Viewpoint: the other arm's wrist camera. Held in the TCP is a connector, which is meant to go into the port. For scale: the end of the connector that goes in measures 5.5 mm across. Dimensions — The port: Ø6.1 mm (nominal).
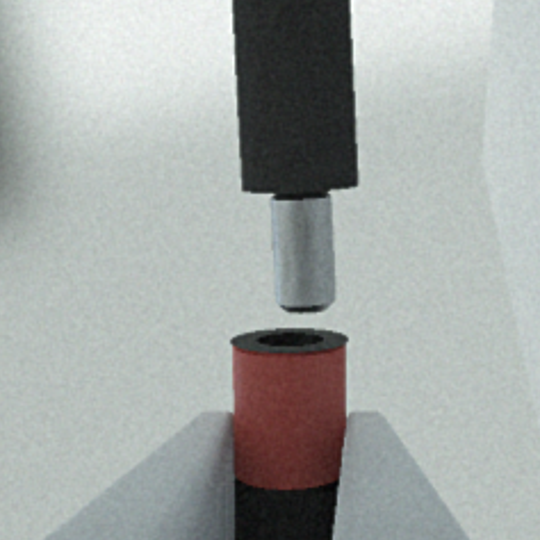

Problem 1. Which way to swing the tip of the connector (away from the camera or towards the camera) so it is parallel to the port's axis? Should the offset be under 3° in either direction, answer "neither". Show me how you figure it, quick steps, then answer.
If it were straight, the connector would be seen about 80° from end-on
It's seen about 79° from end-on
Its rear end leans 80 - 79 = 1° towards the camera, so its tip points away from the camera
=> neither
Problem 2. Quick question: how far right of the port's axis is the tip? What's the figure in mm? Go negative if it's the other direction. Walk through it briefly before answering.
Tip at [306, 309], port at [289, 340]
Gap along the axis ≈ 2.8 mm
Pushed straight in, it lands at [306, 340]
Its miss has a component of 17.0 px right
Scale that way ≈ 11.1 px/mm
Offset = 17.0 / 11.1 = 1.5 mm
=> +1.5
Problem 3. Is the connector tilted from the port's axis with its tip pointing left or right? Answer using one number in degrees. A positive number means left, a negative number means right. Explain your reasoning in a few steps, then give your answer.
Tip at [306, 309]
20 mm back along its center line: [295, 86]
If it were straight, that would be at [305, 86]
The difference has a component of 9.5 px left
At about 11.34 px/mm, that's 9.5 / 11.34 = 0.8 mm
Its rear end leans asin(0.8 / 20) = 2° that way, so its tip points right
=> -2
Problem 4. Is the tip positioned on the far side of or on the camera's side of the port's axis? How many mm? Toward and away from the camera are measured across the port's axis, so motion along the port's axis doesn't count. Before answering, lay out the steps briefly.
Tip at [306, 309], port at [289, 340]
Gap along the axis ≈ 2.8 mm
Pushed straight in, it lands at [306, 340]
Its miss has a component of 0.4 px towards the camera
Scale that way ≈ 2.27 px/mm
Offset = 0.4 / 2.27 = 0.2 mm
=> 0.2 mm to the camera's side
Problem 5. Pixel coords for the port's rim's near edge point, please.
[289, 347]
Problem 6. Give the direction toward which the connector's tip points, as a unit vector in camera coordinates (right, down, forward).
[0.04, 0.99, 0.10]
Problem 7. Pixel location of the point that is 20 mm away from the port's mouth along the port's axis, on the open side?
[288, 118]
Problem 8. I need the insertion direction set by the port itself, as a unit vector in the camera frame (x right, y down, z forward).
[0.00, 1.00, 0.08]
